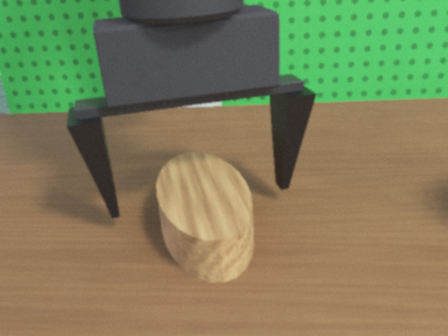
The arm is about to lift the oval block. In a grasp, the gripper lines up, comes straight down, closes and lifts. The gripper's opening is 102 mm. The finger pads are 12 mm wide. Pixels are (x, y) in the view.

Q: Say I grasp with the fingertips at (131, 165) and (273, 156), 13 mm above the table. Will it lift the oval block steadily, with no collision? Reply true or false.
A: false
